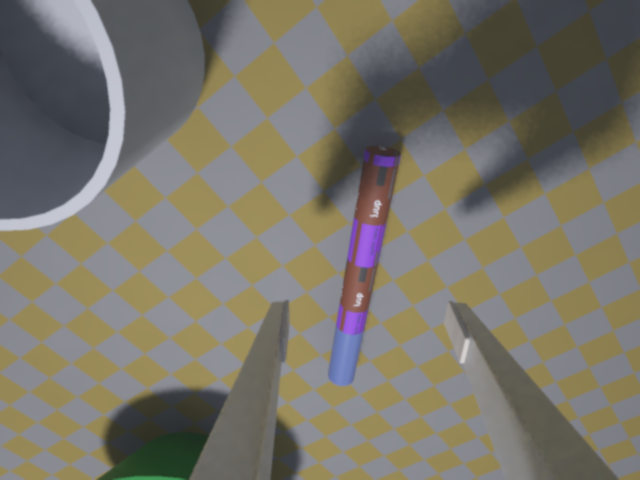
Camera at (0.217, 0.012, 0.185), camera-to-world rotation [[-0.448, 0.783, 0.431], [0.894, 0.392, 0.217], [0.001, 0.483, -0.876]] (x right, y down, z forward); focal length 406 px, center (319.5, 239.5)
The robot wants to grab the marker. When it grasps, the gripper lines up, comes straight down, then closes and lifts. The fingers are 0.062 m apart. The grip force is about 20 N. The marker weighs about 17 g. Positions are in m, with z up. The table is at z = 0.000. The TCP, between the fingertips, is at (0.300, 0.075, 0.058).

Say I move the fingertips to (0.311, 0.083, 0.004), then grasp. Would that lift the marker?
Yes
